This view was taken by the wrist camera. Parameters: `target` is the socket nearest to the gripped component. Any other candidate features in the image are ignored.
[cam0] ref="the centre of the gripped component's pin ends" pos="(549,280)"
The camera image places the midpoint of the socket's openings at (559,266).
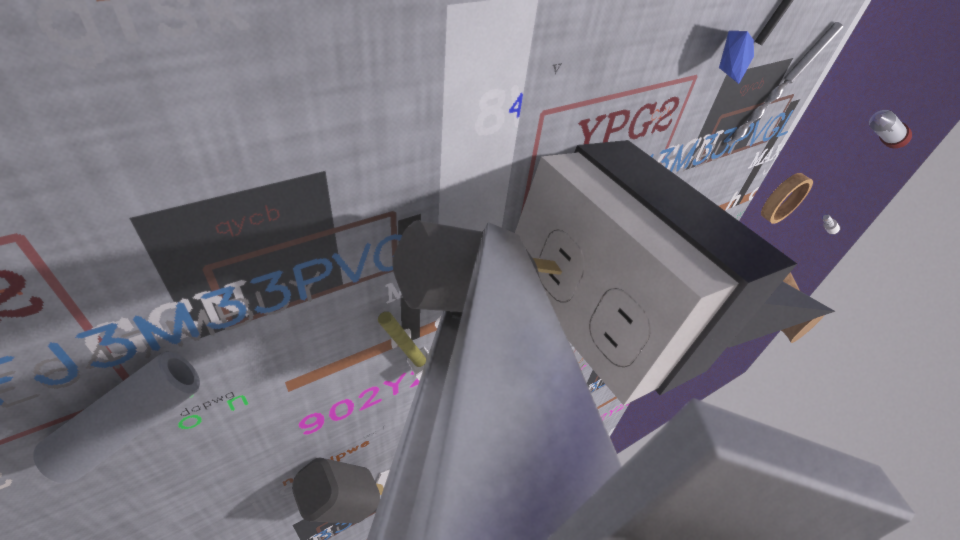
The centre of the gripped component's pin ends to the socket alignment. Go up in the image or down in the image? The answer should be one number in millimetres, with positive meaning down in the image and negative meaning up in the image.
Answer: -4.1

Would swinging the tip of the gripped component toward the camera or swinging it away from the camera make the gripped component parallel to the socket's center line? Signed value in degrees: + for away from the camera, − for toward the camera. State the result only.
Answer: -4.0

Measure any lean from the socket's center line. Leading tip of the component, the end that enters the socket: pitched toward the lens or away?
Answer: Away

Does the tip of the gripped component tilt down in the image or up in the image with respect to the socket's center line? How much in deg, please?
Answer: Down, 17.0°

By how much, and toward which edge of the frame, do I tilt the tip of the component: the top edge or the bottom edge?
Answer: 17.0° toward the top edge

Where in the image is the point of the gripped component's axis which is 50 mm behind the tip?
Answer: (436,266)

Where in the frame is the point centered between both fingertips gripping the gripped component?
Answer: (482,264)

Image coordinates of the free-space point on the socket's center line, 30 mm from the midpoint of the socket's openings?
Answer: (497,283)

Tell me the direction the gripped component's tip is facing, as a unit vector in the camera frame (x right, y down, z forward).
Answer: [0.83, 0.10, 0.55]

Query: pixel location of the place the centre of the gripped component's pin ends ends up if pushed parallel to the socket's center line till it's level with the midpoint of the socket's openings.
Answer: (561,277)

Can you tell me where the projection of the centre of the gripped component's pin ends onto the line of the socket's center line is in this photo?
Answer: (548,269)
